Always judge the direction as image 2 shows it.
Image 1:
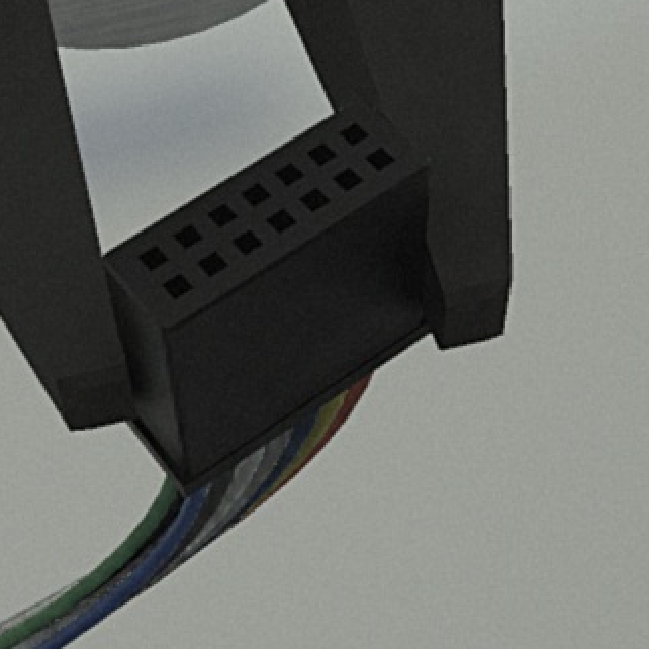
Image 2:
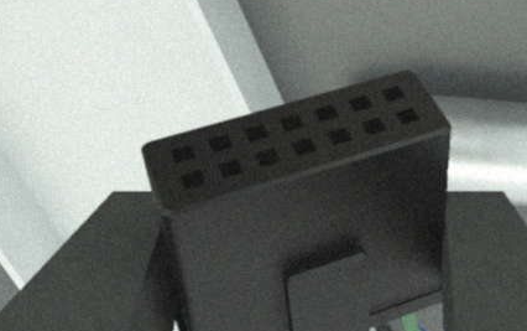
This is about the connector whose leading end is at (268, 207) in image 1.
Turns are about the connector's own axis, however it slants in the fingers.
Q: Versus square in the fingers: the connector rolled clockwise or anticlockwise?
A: anticlockwise
